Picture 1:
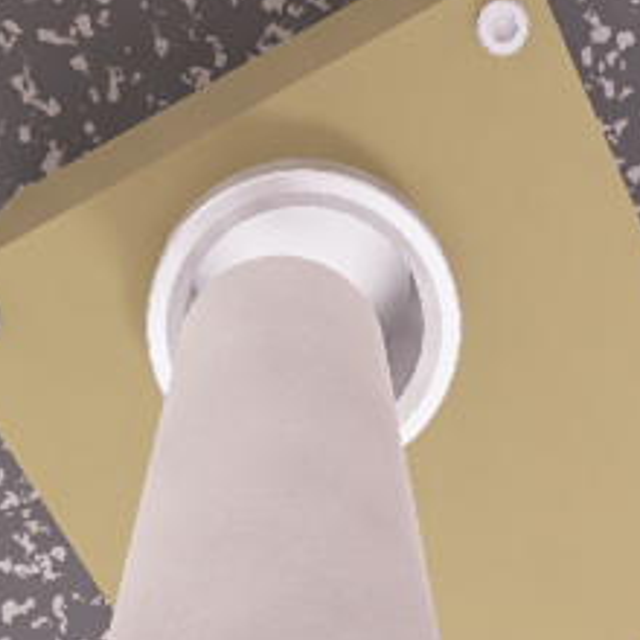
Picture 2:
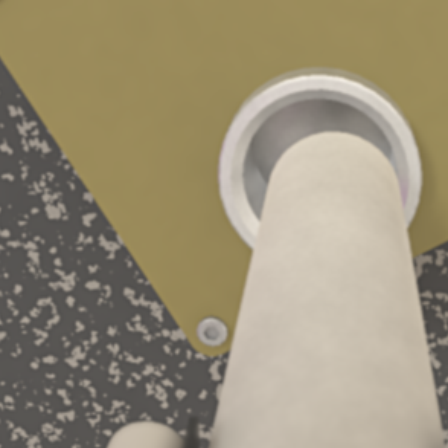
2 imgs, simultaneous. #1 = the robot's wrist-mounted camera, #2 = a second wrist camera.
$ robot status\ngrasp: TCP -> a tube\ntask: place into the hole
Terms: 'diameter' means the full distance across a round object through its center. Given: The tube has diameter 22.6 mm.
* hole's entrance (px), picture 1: [304, 334]
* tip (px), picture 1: [281, 359]
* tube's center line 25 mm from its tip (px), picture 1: [280, 430]
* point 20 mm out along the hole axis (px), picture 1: [305, 383]
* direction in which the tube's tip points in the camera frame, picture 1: [-0.03, -0.46, 0.89]
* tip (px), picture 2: [333, 198]
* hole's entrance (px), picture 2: [320, 180]
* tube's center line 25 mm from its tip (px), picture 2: [332, 247]
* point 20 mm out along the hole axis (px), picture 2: [317, 214]
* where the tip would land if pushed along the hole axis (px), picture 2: [334, 181]
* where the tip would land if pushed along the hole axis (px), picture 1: [282, 333]

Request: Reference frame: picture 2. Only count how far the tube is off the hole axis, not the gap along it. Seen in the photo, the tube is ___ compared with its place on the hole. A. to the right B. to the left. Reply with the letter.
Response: A
